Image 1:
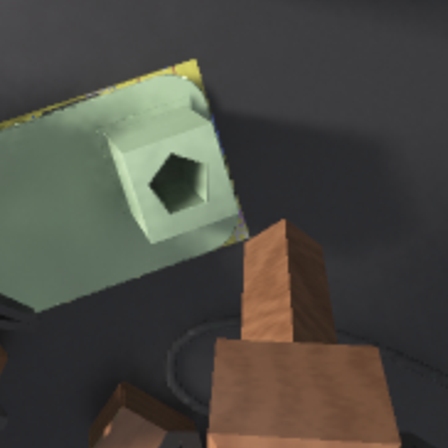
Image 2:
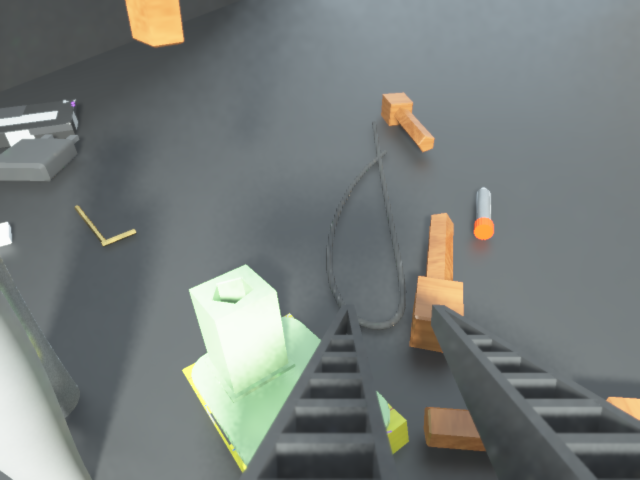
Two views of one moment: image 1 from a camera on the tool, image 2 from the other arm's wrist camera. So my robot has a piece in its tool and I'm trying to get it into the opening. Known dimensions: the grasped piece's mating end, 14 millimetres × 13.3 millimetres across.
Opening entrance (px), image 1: [181, 184]
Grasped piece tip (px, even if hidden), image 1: [282, 254]
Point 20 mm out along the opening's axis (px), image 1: [196, 199]
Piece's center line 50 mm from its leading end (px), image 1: [289, 368]
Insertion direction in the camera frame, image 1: [-0.11, -0.25, 0.96]
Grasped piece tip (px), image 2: [161, 39]
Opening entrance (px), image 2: [231, 290]
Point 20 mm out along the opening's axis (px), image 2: [221, 246]
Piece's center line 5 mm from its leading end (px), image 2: [158, 20]
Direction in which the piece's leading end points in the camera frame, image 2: [-0.07, 0.74, 0.67]
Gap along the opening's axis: 8.9 cm
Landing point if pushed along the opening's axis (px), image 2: [222, 288]
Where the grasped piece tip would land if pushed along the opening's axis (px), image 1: [192, 172]
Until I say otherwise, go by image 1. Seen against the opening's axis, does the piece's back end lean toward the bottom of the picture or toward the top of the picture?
Down
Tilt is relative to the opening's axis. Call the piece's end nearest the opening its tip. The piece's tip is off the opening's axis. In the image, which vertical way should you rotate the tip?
Down
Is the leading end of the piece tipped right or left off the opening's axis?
Right
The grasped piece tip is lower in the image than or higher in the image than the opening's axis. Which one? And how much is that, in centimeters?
Higher, 0.3 cm
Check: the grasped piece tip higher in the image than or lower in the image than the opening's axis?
Higher
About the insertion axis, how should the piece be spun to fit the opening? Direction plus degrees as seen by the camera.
CCW 18°
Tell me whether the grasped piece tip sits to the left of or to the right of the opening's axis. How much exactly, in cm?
Right, 0.3 cm
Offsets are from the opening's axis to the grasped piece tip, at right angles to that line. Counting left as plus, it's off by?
-3 mm
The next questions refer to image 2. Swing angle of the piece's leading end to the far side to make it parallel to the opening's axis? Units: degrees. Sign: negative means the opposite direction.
-14
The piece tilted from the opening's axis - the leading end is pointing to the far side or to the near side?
Far side
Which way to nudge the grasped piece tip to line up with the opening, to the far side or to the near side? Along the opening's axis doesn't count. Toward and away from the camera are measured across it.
Near side
